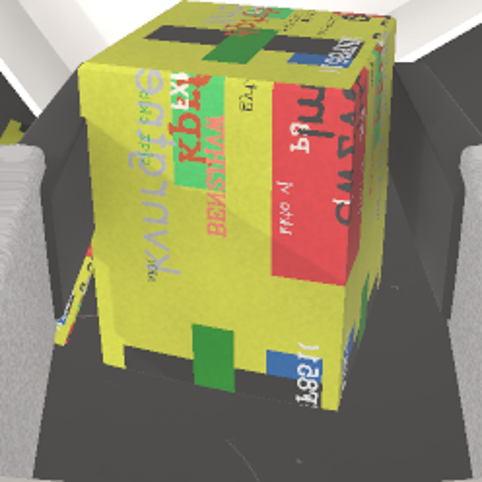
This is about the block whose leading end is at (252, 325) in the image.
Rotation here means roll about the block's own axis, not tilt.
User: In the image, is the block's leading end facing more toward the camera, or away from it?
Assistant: away

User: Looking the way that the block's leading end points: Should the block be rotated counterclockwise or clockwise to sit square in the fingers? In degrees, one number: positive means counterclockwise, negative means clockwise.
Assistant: 17.0
